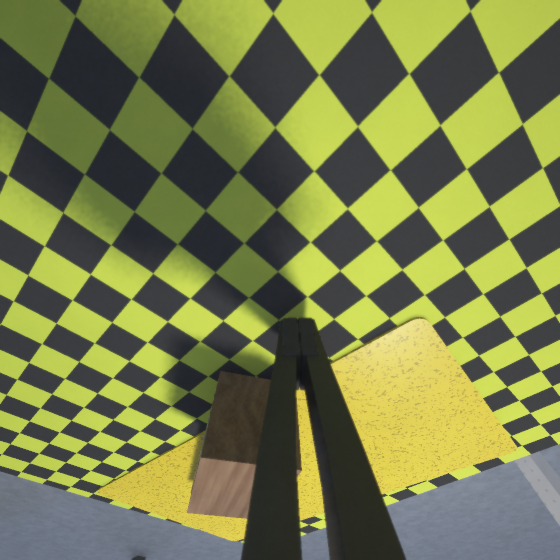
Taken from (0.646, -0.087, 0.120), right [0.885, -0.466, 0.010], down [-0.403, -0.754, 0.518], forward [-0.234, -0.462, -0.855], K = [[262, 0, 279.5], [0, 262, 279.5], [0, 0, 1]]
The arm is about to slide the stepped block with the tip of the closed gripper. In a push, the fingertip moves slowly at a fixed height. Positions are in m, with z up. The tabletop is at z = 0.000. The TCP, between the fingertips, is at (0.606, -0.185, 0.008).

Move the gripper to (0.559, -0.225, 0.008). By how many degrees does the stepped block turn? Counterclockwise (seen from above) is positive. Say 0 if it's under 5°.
0

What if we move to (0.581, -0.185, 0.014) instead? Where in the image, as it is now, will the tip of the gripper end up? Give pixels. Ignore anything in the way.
(258, 358)

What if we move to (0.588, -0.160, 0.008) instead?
(245, 317)

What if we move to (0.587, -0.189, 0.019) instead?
(270, 366)
